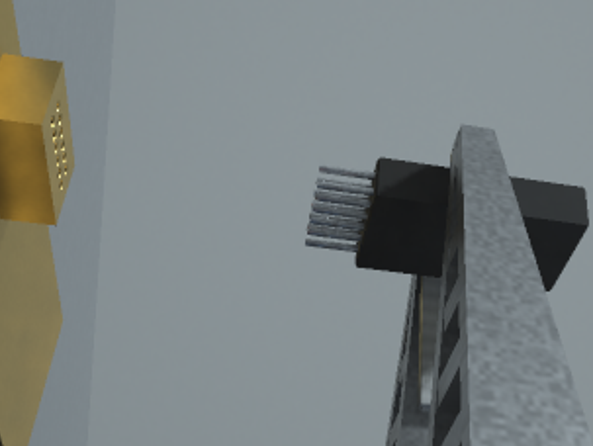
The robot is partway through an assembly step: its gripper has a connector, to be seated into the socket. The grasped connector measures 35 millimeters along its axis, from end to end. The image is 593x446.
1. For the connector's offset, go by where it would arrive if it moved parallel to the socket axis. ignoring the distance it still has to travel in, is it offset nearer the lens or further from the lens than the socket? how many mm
nearer the lens, 3 mm
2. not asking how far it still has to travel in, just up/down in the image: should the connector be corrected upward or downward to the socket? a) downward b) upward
b
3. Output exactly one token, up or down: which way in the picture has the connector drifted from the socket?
down
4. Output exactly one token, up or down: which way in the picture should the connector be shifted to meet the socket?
up
